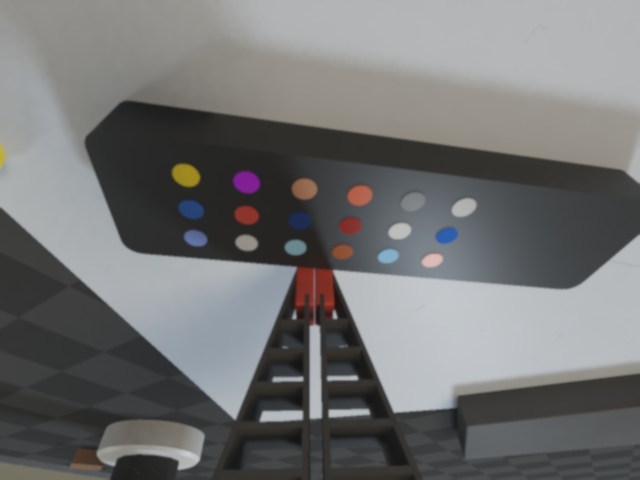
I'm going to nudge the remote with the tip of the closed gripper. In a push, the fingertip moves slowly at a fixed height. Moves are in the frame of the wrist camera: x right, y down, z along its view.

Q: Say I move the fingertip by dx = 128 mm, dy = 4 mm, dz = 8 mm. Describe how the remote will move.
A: It slides along with almost no turn.

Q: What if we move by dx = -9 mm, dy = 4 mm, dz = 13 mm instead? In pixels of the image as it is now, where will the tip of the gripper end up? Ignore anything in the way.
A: (295, 273)

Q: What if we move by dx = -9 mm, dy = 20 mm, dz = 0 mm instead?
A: (291, 316)
